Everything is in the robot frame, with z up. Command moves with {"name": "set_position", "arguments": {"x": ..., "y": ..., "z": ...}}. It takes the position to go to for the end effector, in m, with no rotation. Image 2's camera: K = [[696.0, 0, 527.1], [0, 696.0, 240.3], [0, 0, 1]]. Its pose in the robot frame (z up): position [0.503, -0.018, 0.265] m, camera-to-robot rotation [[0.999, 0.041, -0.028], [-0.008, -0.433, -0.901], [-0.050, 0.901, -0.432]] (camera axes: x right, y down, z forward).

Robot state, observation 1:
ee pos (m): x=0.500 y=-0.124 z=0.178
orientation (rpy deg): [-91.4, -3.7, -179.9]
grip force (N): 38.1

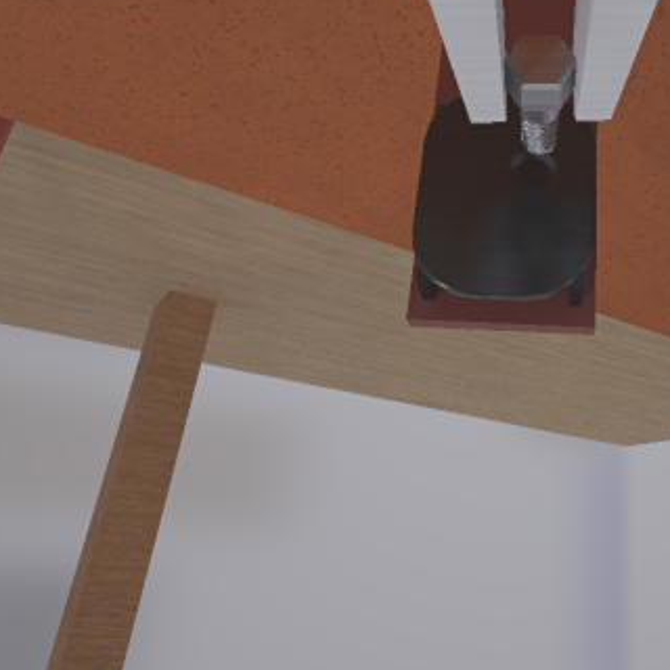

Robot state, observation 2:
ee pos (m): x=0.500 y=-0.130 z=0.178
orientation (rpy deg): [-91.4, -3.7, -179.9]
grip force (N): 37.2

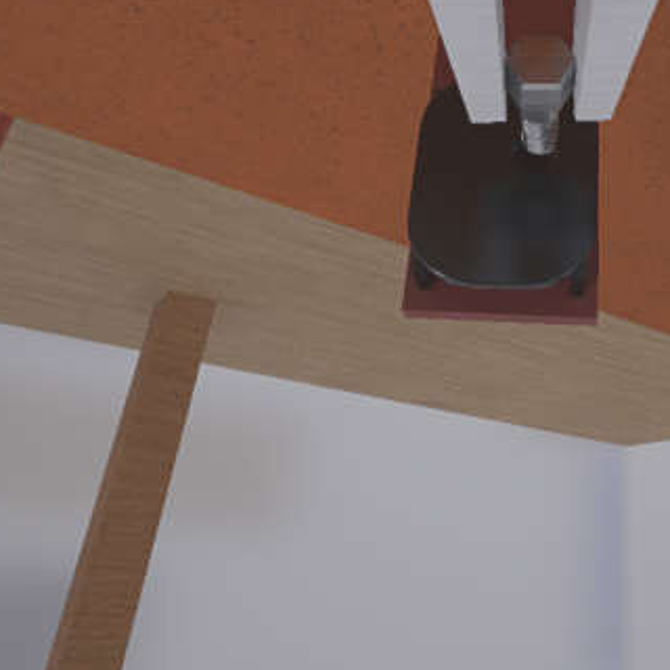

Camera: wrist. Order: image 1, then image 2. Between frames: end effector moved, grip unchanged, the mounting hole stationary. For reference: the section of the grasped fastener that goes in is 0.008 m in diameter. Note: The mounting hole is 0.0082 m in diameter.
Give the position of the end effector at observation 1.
x=0.500 y=-0.124 z=0.178

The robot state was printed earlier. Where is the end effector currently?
x=0.500 y=-0.130 z=0.178
